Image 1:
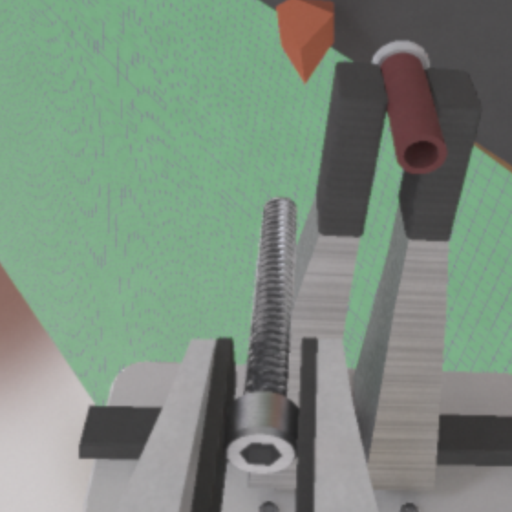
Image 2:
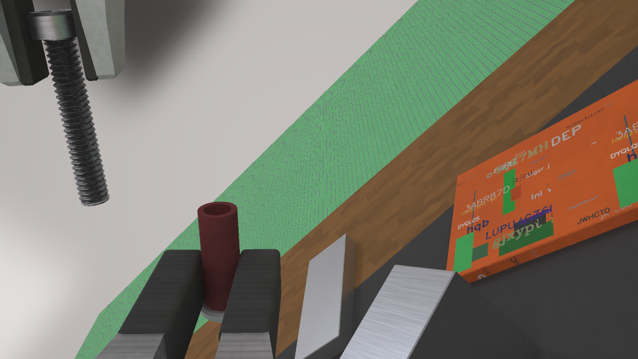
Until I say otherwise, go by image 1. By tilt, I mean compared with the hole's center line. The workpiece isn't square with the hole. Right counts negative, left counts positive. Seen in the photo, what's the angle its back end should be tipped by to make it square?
-3°
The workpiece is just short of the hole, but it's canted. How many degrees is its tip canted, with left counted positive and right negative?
-3°
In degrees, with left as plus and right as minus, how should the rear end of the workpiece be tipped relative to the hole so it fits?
-3°
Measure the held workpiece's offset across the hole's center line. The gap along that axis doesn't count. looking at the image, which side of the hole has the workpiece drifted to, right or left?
left
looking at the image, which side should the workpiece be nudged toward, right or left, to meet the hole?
right
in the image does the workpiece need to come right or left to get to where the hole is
right
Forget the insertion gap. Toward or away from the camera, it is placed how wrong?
Too far away from the camera
